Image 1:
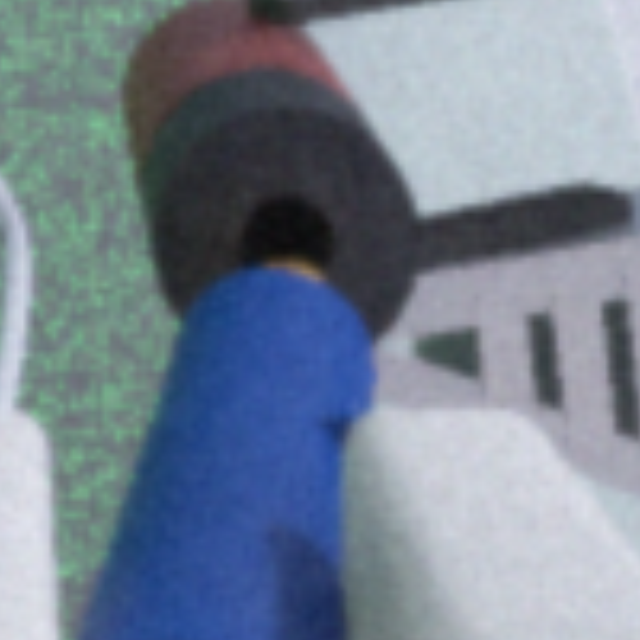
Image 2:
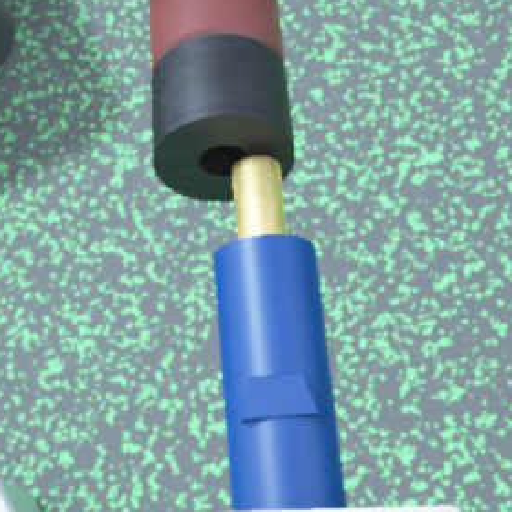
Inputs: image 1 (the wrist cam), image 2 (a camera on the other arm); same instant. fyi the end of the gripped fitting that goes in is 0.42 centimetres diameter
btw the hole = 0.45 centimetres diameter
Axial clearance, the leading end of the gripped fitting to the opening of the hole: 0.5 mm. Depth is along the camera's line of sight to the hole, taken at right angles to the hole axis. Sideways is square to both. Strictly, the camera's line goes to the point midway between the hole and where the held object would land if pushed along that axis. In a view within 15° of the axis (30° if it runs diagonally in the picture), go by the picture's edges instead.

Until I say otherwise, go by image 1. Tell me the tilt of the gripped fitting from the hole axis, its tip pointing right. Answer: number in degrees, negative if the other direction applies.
10
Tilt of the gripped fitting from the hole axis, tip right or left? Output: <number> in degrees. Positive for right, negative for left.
10
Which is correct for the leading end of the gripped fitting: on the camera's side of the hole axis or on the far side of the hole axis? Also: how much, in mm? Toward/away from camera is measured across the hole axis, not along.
2.6 mm to the far side
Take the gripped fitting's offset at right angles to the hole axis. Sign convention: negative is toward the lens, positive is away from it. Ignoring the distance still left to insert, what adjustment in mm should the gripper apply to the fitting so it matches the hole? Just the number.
-2.6
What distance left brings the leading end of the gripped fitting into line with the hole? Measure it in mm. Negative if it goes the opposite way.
-1.1
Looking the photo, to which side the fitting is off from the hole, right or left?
Left
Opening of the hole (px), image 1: [287, 243]
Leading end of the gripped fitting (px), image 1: [287, 306]
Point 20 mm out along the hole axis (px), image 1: [344, 378]
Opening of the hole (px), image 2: [224, 160]
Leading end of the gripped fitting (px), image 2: [255, 166]
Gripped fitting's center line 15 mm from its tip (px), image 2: [271, 328]
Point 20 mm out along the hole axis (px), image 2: [238, 365]
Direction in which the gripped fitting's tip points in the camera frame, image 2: [-0.06, -0.90, 0.44]
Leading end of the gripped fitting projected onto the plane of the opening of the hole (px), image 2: [255, 161]
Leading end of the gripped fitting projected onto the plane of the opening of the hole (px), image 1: [286, 303]
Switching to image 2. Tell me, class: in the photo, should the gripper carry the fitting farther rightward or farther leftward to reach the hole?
It should carry it farther leftward.
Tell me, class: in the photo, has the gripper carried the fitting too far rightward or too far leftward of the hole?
It has carried it too far rightward.
